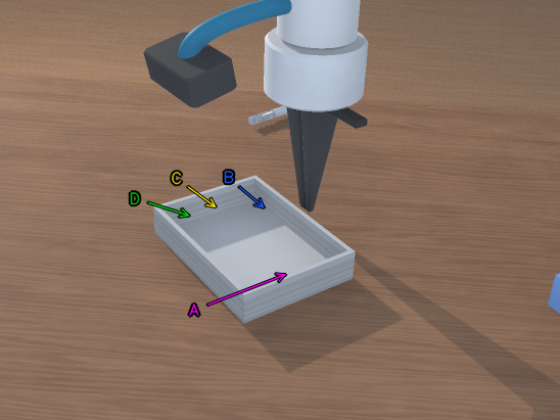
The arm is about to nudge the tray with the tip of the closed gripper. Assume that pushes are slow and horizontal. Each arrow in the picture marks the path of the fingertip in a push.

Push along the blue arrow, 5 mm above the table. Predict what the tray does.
It slides, and turns clockwise by about 10° (seen from above).
